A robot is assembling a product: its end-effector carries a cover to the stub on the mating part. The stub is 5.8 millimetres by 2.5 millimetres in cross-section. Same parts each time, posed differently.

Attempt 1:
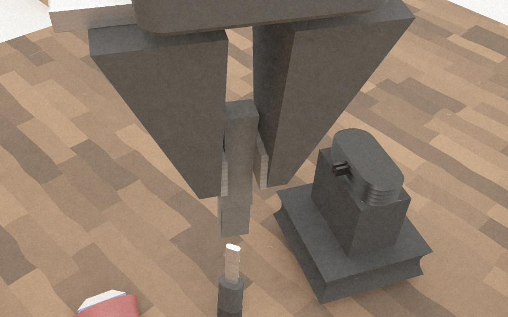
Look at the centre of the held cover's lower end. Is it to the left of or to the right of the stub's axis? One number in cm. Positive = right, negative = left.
-0.05
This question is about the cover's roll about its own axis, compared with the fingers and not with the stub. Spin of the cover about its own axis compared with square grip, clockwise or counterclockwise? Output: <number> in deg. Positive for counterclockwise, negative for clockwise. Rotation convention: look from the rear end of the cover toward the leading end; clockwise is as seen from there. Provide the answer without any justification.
0
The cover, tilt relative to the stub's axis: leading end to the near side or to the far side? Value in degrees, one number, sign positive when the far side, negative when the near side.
0
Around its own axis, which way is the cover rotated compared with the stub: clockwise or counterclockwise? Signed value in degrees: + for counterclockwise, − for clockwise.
34
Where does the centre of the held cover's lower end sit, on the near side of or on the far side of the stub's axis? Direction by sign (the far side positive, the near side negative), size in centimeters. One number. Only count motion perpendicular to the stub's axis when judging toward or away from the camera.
-0.14
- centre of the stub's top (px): (233, 247)
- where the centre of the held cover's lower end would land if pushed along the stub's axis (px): (231, 250)
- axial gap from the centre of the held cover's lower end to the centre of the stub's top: 1.22 cm

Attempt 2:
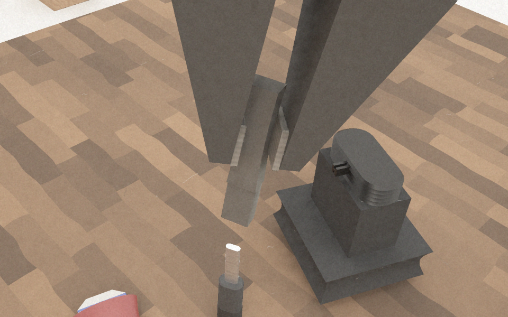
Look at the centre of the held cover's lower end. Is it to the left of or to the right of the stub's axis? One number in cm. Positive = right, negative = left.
0.10
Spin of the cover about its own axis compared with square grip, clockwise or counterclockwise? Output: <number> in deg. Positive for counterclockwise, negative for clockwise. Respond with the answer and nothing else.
-28
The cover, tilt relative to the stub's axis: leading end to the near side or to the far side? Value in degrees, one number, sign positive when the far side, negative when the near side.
-9
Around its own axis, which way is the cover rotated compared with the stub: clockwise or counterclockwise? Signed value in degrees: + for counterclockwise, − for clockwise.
-2
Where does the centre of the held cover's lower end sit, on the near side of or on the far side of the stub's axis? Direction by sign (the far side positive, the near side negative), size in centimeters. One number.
0.11
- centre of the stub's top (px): (233, 247)
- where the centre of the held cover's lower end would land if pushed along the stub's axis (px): (235, 245)
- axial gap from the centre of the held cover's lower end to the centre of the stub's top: 1.58 cm

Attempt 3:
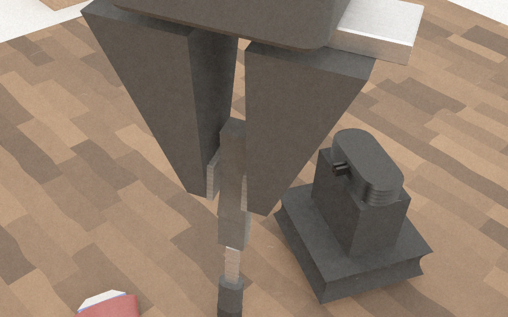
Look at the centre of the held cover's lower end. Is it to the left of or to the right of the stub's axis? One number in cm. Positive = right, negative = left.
0.00
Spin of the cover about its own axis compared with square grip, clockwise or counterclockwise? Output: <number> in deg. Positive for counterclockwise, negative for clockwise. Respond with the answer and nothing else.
0
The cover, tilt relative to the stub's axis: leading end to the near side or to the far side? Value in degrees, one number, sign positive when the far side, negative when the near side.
0
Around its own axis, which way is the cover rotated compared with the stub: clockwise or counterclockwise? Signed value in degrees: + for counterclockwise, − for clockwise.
0
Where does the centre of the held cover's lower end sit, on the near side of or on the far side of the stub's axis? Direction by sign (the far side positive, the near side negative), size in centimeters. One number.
0.00
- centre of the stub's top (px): (233, 247)
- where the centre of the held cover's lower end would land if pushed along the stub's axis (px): (233, 247)
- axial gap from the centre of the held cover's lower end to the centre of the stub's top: 0.38 cm

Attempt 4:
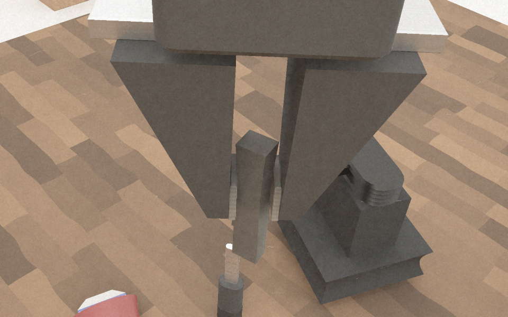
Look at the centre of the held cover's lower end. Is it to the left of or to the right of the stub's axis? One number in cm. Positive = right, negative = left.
0.59
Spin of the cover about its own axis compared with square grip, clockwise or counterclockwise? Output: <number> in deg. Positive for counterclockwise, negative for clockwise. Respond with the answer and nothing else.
-32
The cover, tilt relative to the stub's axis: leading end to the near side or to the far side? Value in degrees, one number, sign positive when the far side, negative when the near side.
0
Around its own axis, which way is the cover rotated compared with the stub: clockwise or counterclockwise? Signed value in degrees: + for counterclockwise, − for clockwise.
-10
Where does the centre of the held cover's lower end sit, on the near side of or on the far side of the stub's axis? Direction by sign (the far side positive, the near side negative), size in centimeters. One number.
-0.20
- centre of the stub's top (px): (233, 247)
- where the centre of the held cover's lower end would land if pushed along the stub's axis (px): (248, 252)
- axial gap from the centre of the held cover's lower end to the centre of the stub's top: 0.02 cm

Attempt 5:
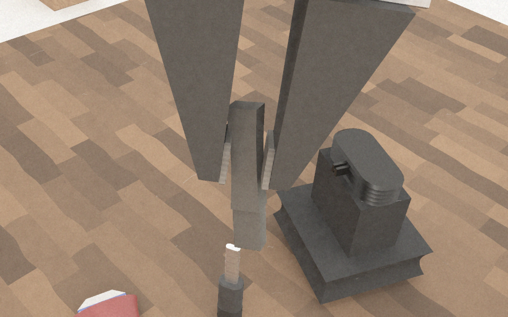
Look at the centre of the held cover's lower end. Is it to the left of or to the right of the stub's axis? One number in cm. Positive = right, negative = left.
0.65
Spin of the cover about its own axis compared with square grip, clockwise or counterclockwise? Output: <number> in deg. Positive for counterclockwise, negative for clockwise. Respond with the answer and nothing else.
-20
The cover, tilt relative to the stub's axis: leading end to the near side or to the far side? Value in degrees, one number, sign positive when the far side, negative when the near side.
-19
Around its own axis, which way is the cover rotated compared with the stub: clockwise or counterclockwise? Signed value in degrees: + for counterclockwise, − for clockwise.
0
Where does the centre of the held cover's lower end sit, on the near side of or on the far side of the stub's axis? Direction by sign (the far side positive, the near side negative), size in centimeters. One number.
-0.20
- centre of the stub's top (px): (233, 247)
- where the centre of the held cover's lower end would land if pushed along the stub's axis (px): (249, 252)
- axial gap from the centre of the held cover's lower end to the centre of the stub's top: 0.46 cm

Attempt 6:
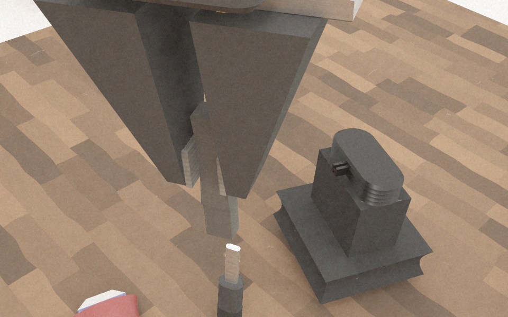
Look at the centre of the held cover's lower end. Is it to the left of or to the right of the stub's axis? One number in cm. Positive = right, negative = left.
-0.41
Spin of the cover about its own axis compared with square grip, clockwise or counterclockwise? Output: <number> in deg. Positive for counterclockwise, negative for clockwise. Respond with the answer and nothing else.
0
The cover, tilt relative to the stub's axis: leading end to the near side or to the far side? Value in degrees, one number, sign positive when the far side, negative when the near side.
-2
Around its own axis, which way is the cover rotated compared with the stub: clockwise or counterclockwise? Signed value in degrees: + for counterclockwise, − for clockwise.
0
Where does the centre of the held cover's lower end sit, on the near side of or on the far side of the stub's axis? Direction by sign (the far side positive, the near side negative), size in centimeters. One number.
0.14
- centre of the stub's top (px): (233, 247)
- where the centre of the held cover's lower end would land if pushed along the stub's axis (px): (222, 243)
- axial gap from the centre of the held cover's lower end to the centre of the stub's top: 0.77 cm

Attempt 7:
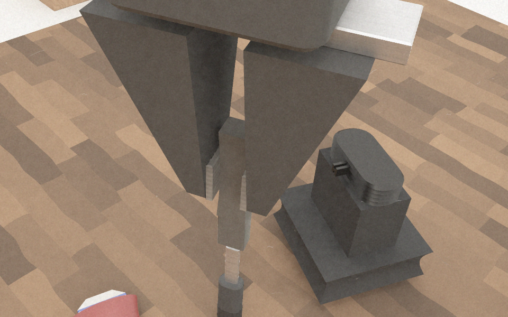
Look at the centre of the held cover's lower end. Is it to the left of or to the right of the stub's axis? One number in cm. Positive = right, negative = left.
0.00
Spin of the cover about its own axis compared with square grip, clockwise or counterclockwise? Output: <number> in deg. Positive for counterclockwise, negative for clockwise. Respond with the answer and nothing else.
0
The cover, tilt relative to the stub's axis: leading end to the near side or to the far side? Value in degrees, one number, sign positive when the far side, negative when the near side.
0
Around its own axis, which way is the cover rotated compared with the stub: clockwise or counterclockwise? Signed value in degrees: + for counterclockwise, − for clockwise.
0
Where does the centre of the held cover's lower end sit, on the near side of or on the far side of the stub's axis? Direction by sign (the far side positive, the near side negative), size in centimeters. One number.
0.00
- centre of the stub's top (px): (233, 247)
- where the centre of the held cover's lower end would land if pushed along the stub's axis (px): (233, 247)
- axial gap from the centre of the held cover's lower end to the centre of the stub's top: 0.39 cm

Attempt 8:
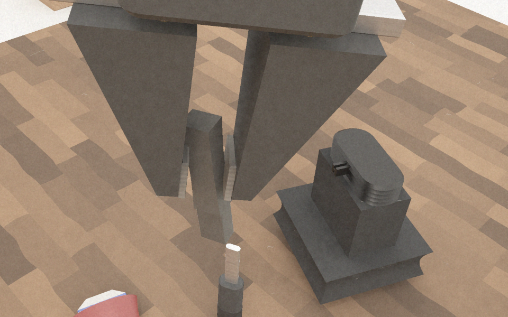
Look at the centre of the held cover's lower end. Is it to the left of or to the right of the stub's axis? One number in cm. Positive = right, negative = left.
-0.62
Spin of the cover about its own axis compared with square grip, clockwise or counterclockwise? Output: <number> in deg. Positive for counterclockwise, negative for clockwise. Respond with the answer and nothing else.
-30
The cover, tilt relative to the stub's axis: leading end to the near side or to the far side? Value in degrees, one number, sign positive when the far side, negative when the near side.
0
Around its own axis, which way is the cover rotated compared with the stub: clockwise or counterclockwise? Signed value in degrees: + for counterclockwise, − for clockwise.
-6
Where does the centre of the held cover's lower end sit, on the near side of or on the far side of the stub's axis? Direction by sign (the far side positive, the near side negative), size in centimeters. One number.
0.19
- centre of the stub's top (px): (233, 247)
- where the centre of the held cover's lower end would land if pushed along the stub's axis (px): (217, 243)
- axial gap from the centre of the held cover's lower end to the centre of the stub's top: 0.52 cm
